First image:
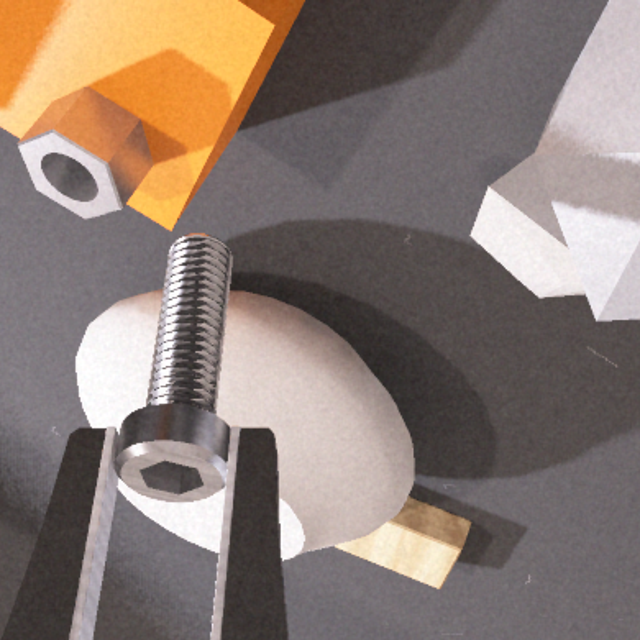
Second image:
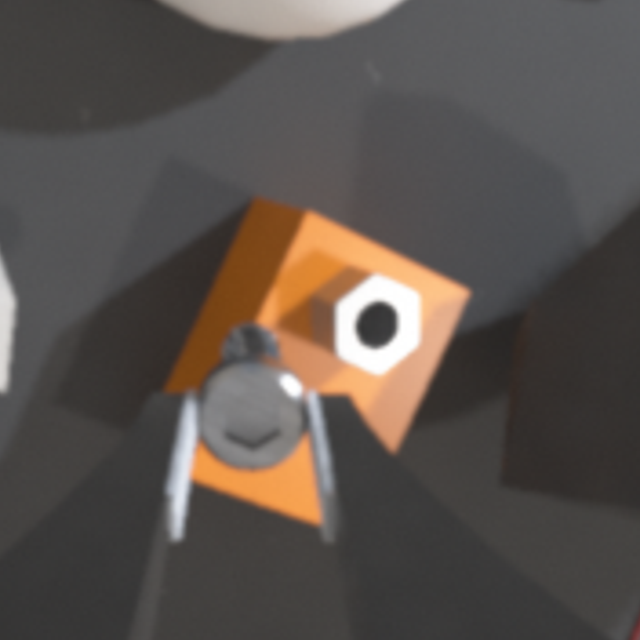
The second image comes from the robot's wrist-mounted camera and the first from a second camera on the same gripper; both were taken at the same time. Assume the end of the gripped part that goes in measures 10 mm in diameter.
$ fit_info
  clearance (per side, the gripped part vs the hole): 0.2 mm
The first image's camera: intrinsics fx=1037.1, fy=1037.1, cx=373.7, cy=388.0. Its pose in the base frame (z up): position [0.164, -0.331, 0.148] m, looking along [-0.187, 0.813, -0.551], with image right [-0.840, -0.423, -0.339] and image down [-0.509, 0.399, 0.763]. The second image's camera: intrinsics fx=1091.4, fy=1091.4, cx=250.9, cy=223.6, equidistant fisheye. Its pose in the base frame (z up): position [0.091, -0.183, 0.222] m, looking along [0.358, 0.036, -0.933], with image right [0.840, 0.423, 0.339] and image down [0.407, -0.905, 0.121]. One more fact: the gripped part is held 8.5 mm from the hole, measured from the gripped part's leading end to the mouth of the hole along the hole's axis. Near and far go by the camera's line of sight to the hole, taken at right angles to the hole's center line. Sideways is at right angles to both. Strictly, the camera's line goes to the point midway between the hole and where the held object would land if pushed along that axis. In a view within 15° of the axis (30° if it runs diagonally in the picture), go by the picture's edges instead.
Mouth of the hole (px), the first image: (69, 177)
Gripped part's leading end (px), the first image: (201, 253)
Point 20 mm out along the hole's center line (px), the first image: (5, 261)
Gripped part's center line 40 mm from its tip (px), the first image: (172, 474)
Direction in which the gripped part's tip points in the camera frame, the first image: [0.00, -0.81, 0.58]
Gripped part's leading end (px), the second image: (251, 350)
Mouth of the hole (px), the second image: (377, 325)
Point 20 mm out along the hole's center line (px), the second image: (429, 348)
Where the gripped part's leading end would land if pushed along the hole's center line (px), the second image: (235, 339)
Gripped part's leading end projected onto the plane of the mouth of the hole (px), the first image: (224, 217)

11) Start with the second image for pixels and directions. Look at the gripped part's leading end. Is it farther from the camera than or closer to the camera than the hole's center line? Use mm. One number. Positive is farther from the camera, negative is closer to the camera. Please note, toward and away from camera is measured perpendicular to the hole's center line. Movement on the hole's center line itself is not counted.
-24

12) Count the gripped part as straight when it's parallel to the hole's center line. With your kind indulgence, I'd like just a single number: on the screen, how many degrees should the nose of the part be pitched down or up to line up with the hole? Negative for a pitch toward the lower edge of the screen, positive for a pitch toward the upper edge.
-10°

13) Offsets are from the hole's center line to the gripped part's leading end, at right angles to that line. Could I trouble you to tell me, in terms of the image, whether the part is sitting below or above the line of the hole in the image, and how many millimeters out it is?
Below, 15 mm

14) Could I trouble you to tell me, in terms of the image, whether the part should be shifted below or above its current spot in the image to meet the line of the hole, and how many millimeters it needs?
Above, 15 mm

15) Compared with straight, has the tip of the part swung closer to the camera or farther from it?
farther

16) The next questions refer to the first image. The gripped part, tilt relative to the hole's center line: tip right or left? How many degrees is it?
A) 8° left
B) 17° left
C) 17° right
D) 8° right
B

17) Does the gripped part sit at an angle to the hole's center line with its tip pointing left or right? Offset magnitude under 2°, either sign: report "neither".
Left
